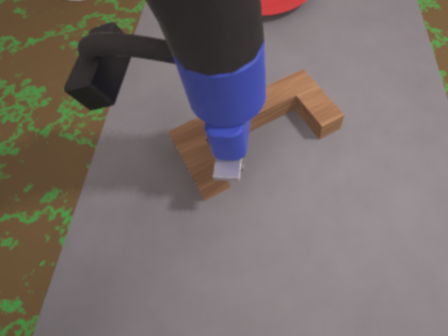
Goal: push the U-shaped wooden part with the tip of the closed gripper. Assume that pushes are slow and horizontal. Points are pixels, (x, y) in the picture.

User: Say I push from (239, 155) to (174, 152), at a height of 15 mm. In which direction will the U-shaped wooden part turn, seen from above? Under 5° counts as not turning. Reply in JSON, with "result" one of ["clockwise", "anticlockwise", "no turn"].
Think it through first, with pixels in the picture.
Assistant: In the picture, it goes mostly left.
The center of mass is at (253, 123).
The push's line passes below the center of mass.
Pushing left, below the center of mass, turns it clockwise.
Answer: {"result": "clockwise"}
